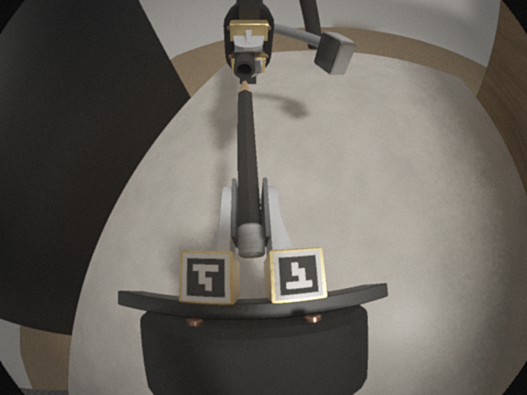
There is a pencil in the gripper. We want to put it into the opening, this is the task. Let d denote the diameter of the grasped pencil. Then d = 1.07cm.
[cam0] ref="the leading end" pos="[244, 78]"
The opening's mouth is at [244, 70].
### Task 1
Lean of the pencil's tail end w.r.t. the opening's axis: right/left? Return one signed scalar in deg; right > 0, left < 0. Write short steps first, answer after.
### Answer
Leading end at [244, 78]
50 mm back along its center line: [245, 119]
If it were straight, that would be at [243, 120]
The difference has a component of 1.9 px right
At about 1.72 px/mm, that's 1.9 / 1.72 = 1.1 mm
Its tail end leans asin(1.1 / 50) = 1° that way, so its leading end points left
Answer: 1

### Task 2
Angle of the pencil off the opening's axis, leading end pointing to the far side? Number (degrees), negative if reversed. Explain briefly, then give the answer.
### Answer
If it were straight, the pencil would be seen about 29° from end-on
It's seen about 29° from end-on
Its tail end leans 29 - 29 = 0°
Answer: 0

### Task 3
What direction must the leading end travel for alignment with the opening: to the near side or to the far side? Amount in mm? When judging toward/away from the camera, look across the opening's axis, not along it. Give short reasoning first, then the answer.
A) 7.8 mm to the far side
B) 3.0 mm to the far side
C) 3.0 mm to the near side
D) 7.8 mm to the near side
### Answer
Leading end at [244, 78], opening at [244, 70]
Gap along the axis ≈ 0.3 mm
Pushed straight in, it lands at [244, 78]
Its miss has a component of 8.6 px to the far side
Scale that way ≈ 1.1 px/mm
Offset = 8.6 / 1.1 = 7.8 mm
Answer: D

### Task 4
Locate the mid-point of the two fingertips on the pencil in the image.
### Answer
[249, 190]

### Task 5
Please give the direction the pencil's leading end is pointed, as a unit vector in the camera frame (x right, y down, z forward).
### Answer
[-0.08, -0.90, 0.43]

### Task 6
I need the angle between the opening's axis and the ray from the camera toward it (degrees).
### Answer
27

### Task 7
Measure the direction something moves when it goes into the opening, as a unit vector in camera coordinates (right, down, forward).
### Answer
[-0.06, -0.90, 0.42]
